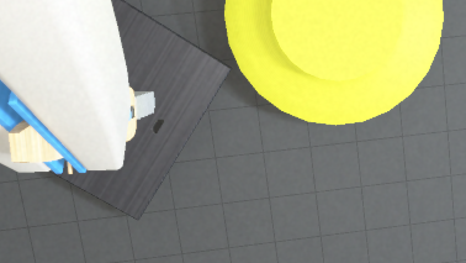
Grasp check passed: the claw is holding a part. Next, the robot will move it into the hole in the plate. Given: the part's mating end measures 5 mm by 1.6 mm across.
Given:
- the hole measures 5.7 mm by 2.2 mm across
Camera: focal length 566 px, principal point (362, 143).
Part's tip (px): (152, 99)
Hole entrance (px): (157, 125)
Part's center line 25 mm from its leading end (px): (127, 108)
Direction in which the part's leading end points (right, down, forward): [-0.10, -0.17, 0.98]
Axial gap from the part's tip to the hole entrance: 22.9 mm
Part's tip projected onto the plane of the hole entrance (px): (169, 93)
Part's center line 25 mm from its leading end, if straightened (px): (127, 108)
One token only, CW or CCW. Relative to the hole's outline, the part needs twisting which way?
CW
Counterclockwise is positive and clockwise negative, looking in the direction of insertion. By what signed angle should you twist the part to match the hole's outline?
-33°
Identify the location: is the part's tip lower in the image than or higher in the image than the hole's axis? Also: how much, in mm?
11.4 mm higher
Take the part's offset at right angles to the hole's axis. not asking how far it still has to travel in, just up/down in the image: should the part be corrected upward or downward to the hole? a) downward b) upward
a
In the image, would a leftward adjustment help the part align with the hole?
Yes
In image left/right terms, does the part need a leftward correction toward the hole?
Yes
